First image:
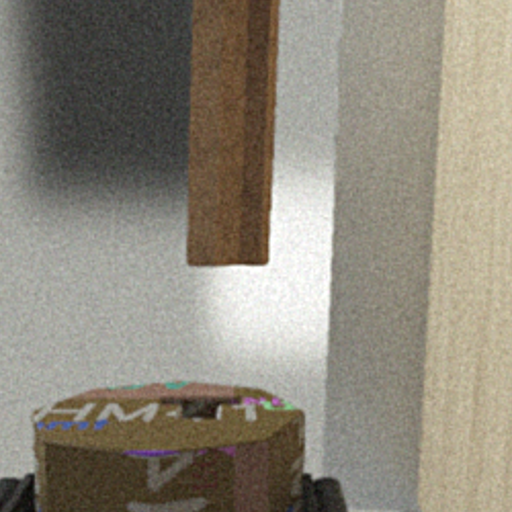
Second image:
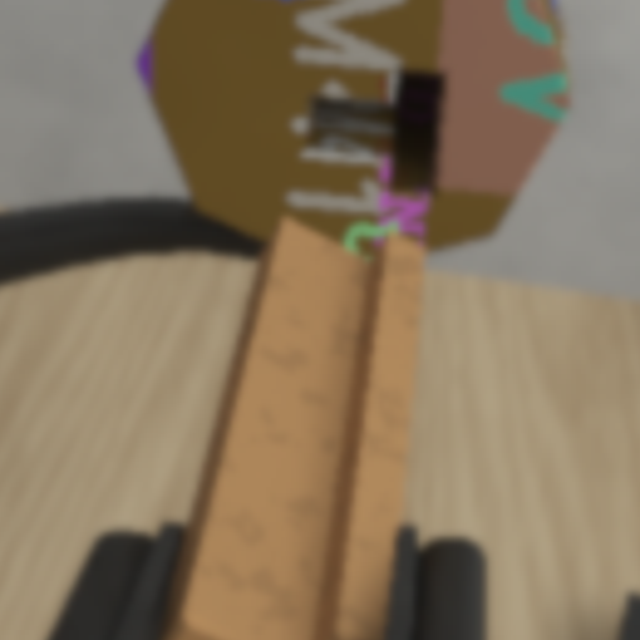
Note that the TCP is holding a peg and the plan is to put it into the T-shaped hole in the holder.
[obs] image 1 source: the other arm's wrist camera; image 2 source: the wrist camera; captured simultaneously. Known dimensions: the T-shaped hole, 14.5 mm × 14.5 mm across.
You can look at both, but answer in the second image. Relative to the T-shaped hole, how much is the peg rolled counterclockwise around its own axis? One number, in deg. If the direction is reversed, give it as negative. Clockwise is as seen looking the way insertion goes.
-25
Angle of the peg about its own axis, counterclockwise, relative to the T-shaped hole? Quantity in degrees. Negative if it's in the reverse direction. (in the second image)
-25
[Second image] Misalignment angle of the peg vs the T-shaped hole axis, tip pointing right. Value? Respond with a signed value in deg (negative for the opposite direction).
-1
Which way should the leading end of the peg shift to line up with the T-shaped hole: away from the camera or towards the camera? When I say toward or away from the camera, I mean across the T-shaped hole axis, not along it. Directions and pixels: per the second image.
towards
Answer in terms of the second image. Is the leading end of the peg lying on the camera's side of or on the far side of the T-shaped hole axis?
far side
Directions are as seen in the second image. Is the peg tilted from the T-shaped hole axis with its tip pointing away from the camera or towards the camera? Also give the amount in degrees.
2 degrees towards
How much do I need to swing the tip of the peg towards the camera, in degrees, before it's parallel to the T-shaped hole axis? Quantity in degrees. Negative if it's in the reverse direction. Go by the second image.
-2
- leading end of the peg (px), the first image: x=218, y=266
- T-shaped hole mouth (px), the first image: x=199, y=406
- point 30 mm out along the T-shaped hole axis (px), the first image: x=198, y=237
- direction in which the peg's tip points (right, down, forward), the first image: [-0.04, 0.99, 0.10]
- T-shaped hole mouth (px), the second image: x=372, y=131
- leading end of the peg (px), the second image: x=332, y=265
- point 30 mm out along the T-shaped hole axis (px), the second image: x=346, y=256
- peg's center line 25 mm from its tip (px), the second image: x=304, y=413
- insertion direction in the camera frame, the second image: [0.04, -0.40, 0.92]
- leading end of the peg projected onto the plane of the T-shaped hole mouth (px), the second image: x=355, y=159
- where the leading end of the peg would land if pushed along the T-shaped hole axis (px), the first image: x=219, y=409
